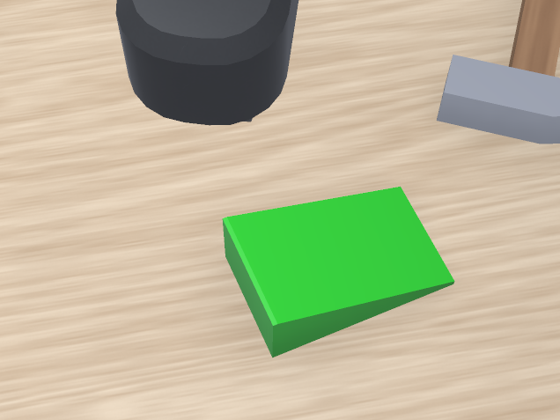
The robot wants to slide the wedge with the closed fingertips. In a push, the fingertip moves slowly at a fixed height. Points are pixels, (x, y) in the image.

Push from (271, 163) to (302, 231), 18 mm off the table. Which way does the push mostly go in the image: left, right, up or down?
down

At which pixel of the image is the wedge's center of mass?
(314, 268)

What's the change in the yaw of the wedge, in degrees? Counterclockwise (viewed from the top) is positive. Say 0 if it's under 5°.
0
